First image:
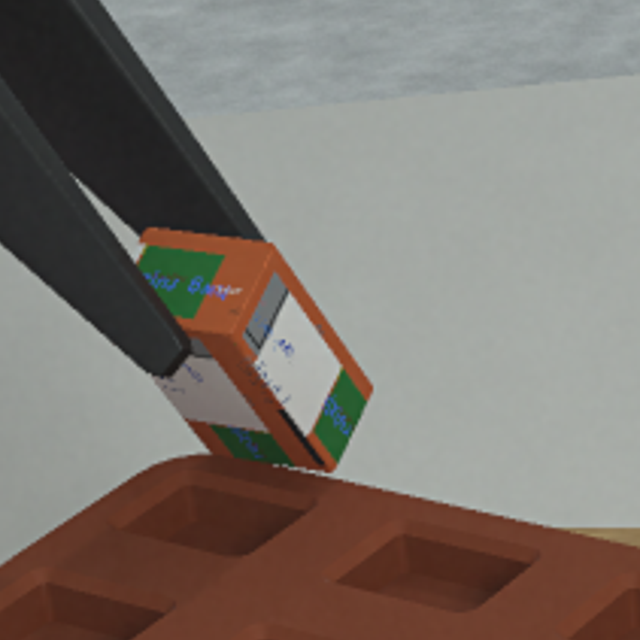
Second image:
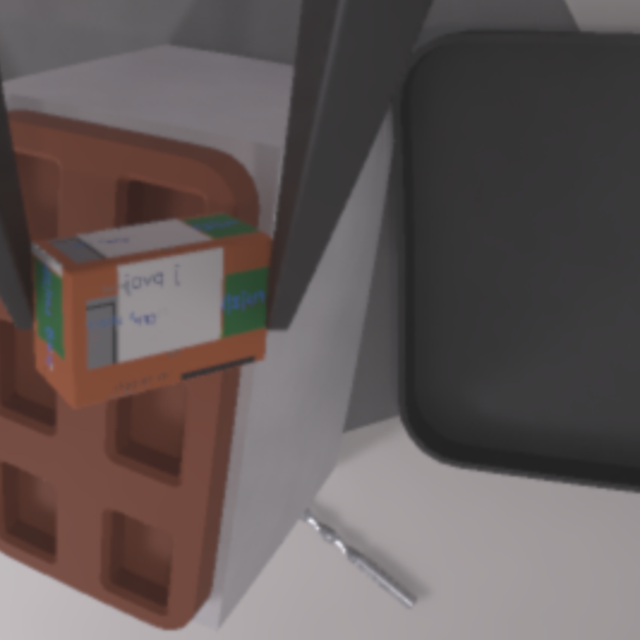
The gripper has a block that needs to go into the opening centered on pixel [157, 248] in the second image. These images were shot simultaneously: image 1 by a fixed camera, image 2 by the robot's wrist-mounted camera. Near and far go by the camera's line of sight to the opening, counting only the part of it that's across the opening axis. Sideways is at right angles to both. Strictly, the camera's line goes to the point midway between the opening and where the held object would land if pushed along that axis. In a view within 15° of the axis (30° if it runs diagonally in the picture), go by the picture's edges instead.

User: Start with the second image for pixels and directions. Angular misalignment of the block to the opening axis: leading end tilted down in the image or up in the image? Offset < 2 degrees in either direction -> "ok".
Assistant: Down

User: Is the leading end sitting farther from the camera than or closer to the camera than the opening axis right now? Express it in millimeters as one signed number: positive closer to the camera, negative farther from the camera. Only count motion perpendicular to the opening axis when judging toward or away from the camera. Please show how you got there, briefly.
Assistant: The second image: leading end at [243, 285], opening at [157, 248]
The first image: leading end at [291, 420], opening at [212, 512]
Let g be the gap along the axis, d the offset away from the second image's camera, and s the offset downward in the second image
s ≈ 17.0 mm
In the second image it looks -11.4 mm out along the axis: 0.58 g + 0.81 d - 0.06 s = -11.4
In the first image it looks 14.0 mm out along the axis: 0.89 g - 0.45 d + 0.01 s = 14.0
Solving: g = 6.7 mm, d = -17.6 mm
Answer: 17.6

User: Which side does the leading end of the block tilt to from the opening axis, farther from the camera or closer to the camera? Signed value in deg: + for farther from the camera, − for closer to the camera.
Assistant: -24

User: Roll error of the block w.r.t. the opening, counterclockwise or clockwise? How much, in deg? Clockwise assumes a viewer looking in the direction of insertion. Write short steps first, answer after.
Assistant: Across its leading end, its midline runs from [240, 344] to [246, 222]
Matched to the opening, that would run from [237, 342] to [249, 224]
So it's rolled about 4° counterclockwise
Answer: 4 degrees counterclockwise
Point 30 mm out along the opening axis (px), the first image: [186, 357]
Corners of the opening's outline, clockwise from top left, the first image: [113, 522], [185, 473], [310, 502], [239, 552]
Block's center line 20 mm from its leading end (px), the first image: [244, 356]
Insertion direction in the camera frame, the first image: [0.09, 0.88, 0.46]
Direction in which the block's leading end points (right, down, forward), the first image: [0.33, 0.54, 0.78]
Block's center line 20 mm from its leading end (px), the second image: [159, 302]
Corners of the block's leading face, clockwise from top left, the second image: [220, 210], [273, 236], [265, 362], [216, 328]
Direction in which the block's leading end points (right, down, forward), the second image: [0.87, -0.18, 0.46]
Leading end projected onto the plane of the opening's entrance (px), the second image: [256, 275]
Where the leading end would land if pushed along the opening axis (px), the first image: [296, 452]
